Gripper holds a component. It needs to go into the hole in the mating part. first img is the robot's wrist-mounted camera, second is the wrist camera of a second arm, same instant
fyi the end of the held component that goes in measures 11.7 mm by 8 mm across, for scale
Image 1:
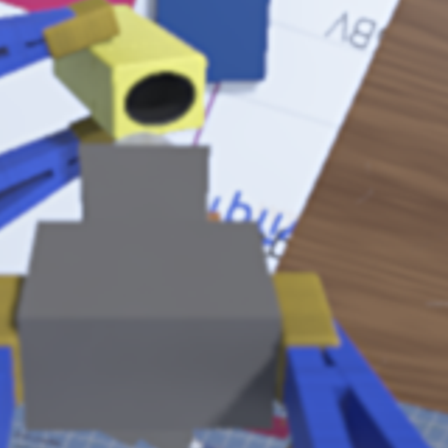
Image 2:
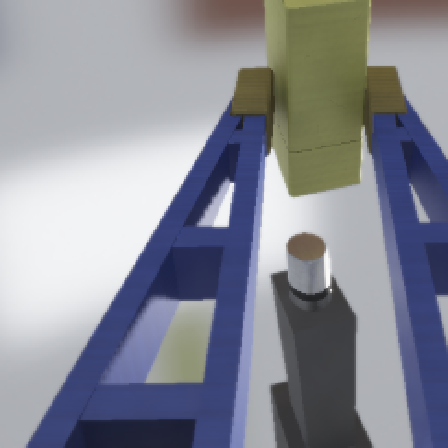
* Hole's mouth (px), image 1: (160, 99)
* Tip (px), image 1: (144, 153)
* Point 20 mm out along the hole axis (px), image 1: (207, 138)
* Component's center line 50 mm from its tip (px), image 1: (148, 323)
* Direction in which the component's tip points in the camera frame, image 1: [-0.01, -0.45, 0.89]
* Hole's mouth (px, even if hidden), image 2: (313, 161)
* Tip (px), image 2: (306, 246)
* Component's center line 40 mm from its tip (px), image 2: (322, 431)
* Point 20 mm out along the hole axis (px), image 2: (313, 233)
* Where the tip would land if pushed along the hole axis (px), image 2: (306, 195)
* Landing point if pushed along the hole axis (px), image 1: (116, 125)
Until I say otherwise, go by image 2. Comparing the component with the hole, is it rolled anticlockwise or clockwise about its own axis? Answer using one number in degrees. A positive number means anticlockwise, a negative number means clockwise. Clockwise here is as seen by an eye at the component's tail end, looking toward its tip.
-1
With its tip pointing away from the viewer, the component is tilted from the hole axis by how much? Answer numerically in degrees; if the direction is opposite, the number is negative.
20
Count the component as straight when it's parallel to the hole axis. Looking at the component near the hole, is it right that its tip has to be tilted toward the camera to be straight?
Yes
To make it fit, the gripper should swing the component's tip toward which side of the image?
Right
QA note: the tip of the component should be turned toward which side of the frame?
Right
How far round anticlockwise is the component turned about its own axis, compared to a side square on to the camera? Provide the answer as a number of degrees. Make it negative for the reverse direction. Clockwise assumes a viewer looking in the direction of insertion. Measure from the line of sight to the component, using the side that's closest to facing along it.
-13
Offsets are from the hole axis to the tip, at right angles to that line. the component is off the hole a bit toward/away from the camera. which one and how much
toward, 9.1 mm
